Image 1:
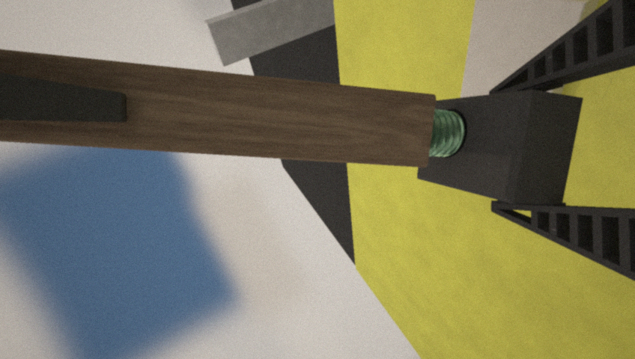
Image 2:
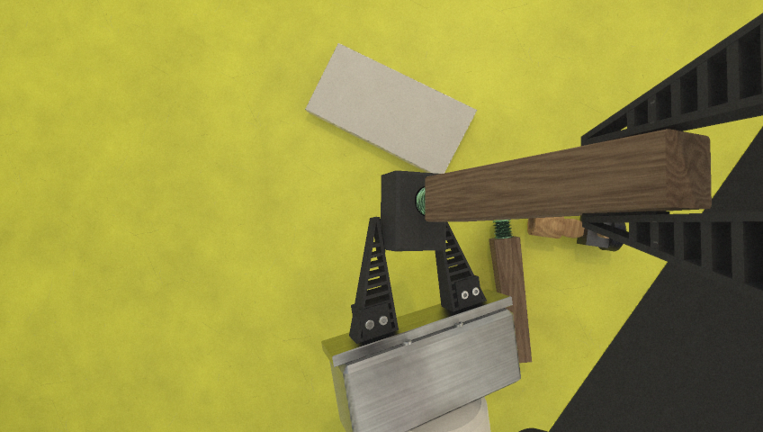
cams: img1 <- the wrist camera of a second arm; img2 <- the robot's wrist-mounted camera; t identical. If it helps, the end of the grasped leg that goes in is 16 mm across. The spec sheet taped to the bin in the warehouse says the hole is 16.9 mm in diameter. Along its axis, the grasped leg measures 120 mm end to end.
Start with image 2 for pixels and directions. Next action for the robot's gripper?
It's lined up and straight, so slide it straight in.
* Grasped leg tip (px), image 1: (448, 134)
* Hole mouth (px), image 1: (448, 133)
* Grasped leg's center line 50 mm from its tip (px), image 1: (311, 122)
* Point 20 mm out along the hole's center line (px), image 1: (399, 129)
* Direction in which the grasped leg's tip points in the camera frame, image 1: [0.94, 0.02, 0.33]
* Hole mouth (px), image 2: (428, 201)
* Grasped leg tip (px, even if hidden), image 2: (428, 201)
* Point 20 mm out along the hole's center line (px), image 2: (449, 198)
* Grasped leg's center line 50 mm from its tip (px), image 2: (489, 194)
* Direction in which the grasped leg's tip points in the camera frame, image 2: [-0.39, 0.02, 0.92]
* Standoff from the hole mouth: 0.2 mm
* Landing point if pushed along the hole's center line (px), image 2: (428, 201)
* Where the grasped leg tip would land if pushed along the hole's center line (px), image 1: (448, 134)
